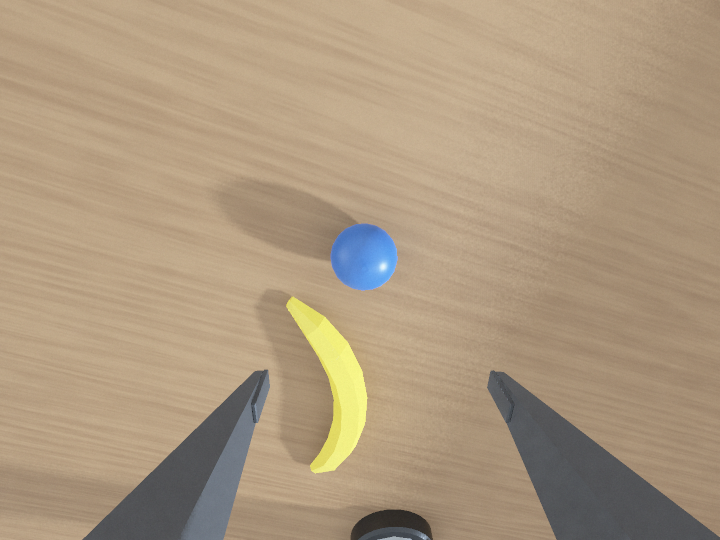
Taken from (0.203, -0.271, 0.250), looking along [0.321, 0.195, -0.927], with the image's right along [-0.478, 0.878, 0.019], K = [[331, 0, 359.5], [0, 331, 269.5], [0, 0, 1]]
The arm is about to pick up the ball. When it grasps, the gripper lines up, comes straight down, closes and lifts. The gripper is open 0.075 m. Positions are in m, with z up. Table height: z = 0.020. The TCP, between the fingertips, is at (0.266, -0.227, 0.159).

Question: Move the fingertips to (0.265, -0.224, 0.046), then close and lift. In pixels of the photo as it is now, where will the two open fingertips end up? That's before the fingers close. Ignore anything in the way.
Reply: (314, 261) and (428, 262)

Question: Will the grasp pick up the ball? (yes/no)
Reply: yes
